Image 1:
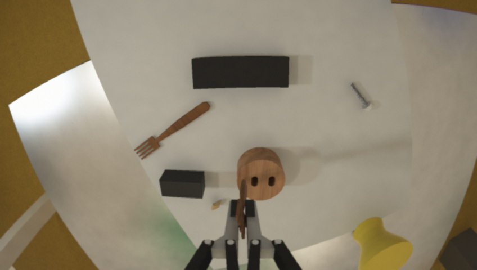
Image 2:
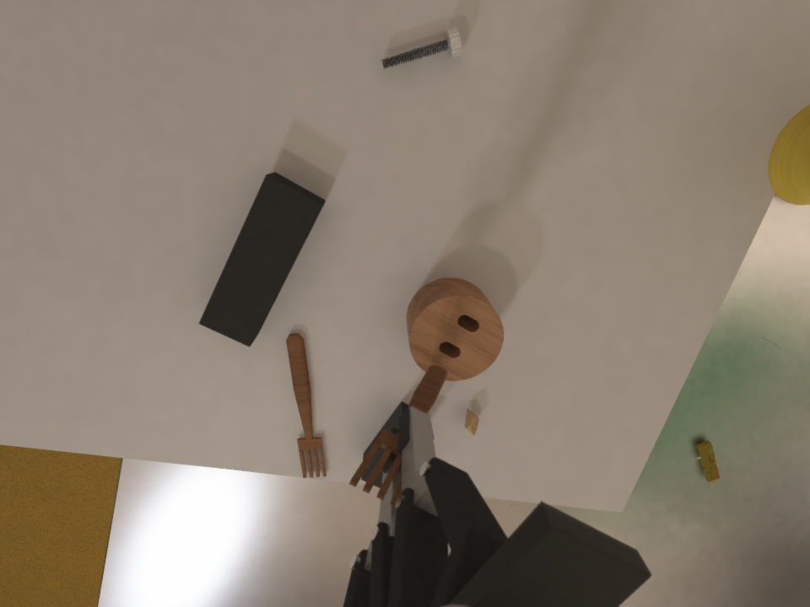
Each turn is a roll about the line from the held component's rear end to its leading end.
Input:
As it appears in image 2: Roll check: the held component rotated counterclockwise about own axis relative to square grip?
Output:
Yes

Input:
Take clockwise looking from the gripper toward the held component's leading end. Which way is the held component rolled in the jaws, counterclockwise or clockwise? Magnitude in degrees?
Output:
Counterclockwise, 14°
